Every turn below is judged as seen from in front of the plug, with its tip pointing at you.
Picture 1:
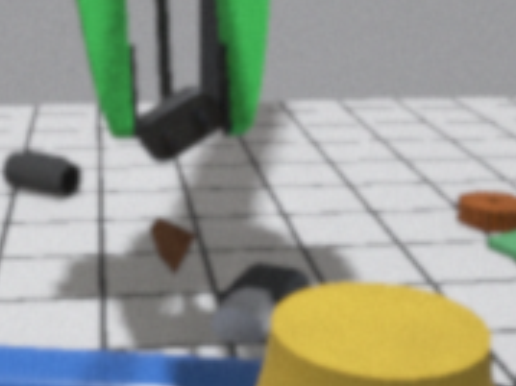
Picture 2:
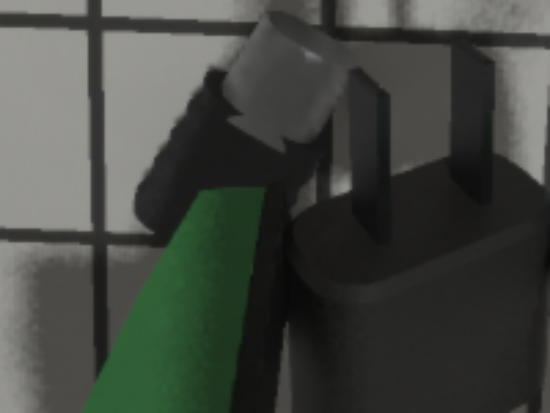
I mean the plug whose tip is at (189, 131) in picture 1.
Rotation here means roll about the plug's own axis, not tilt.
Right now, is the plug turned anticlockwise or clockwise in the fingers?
anticlockwise
